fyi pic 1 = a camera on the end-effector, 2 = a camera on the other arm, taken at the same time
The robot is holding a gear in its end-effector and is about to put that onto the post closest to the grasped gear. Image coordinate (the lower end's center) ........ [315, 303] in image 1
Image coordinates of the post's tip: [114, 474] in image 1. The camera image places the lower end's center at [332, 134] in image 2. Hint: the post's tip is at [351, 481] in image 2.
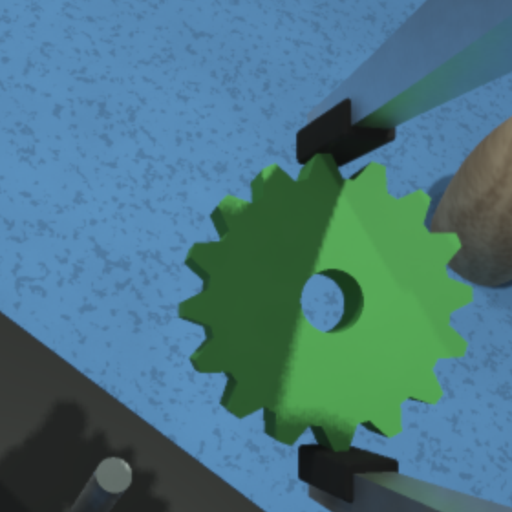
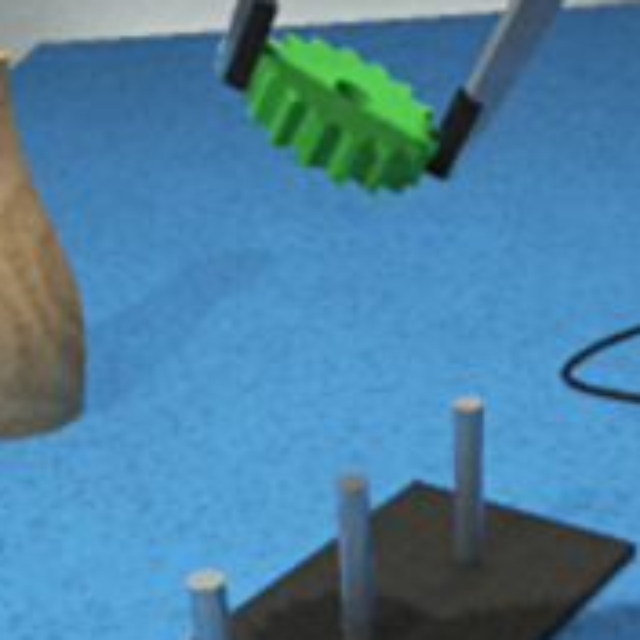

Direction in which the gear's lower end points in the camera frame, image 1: [-0.17, 0.05, 0.98]
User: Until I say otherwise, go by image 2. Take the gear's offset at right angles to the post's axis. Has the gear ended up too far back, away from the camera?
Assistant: Yes
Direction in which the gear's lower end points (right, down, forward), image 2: [-0.42, 0.65, 0.63]
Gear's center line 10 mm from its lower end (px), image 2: [350, 99]
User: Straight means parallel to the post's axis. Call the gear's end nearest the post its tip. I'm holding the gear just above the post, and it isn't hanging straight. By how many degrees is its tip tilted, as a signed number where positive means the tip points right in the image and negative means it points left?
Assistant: -28°
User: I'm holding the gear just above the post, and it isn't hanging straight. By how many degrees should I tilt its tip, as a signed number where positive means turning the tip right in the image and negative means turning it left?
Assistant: 28°
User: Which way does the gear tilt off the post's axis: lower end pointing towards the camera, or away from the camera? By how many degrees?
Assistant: 15° away
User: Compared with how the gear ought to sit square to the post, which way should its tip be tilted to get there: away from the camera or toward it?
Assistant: Toward it
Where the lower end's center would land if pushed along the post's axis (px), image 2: [351, 457]
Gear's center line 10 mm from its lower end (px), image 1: [329, 301]
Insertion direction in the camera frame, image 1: [-0.37, 0.51, 0.78]
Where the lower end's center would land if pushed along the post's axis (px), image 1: [167, 476]
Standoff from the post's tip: 90 mm
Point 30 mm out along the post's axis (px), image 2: [346, 379]
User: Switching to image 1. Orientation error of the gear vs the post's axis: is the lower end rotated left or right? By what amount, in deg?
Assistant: 9° right
